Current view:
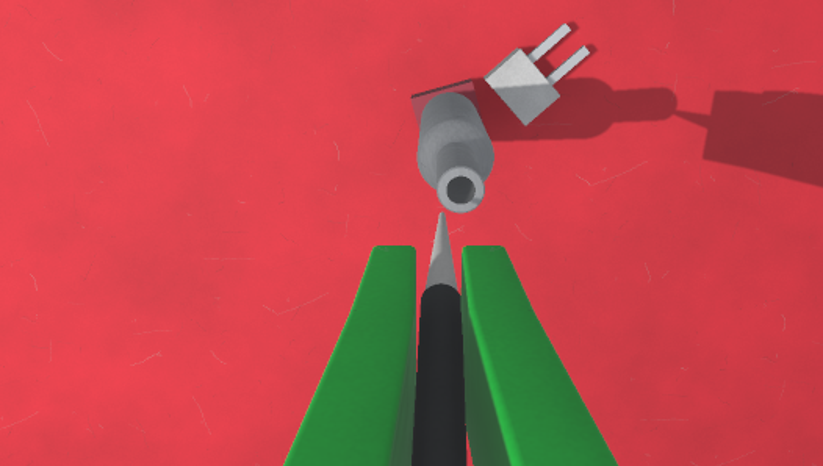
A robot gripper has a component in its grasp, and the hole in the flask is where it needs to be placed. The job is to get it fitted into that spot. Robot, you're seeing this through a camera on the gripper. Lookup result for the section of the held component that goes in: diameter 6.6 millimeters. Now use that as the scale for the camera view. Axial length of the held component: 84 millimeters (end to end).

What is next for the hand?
Swing the component's back end 12° up in the image, pivoting on its tip. Shift the component 4.7 mm right and 2.9 mm up in the image. Then guide it straight in.
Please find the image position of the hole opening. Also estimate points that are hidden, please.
(460, 190)
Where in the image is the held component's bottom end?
(442, 214)
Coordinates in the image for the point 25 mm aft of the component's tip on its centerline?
(441, 271)
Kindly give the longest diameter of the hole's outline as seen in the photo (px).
29
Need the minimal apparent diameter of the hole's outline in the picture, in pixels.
28
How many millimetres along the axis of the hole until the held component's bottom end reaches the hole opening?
Unclear when looking along the axis: probably 7 to 26 mm. A look from the side would settle it.
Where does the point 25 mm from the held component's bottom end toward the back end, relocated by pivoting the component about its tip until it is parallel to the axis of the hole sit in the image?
(443, 248)
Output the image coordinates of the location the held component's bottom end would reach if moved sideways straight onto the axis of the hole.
(462, 202)
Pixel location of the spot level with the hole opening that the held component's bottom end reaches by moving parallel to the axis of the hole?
(441, 201)
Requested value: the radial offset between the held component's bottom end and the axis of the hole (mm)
5.5
